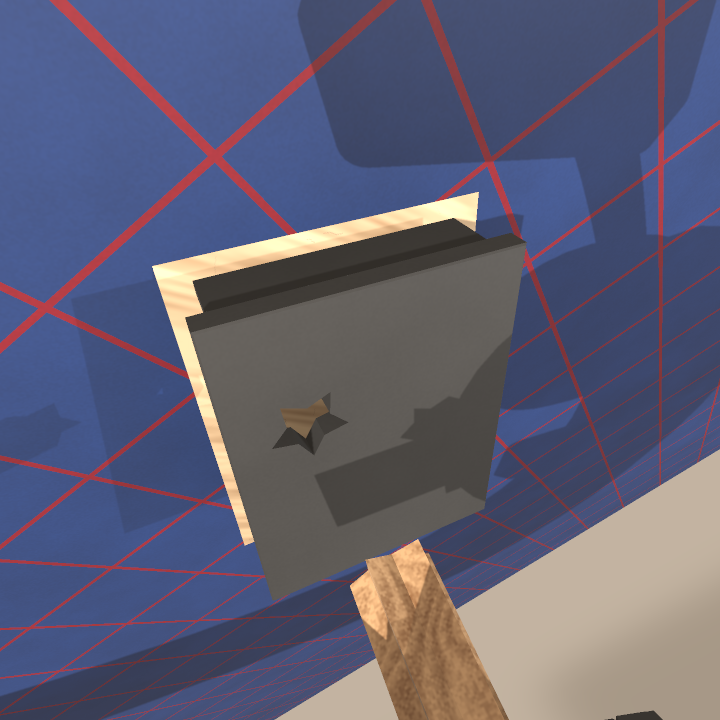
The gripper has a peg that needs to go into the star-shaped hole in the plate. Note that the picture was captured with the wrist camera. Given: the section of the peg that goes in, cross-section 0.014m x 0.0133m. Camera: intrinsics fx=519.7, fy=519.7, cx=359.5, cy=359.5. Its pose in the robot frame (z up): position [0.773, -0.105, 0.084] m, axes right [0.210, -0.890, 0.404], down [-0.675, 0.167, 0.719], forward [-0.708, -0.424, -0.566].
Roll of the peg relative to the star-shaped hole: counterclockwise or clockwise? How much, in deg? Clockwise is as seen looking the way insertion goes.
Counterclockwise, 2 degrees

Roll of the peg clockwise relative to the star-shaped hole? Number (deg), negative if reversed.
-2

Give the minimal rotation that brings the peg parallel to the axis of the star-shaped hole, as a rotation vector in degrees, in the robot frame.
[1, 10, -1]

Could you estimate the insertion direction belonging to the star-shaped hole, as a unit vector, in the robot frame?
[-0.23, -0.04, -0.97]

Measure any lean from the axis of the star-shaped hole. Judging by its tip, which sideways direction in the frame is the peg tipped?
Right

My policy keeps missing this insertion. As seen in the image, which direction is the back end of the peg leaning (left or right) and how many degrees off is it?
Left, 5 degrees

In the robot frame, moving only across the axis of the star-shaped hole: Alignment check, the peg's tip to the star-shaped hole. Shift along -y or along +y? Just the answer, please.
+y

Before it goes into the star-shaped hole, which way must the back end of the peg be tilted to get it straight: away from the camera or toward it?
The back end must be tilted 9° toward the camera.

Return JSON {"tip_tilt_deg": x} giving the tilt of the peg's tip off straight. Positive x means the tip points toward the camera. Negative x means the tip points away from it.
{"tip_tilt_deg": 9}

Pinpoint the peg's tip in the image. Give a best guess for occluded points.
(390, 564)

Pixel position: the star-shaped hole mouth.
(309, 426)

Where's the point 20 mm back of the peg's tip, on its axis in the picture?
(449, 702)

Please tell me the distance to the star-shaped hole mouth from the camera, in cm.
10.9 cm

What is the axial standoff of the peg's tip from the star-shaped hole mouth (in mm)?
34.9 mm
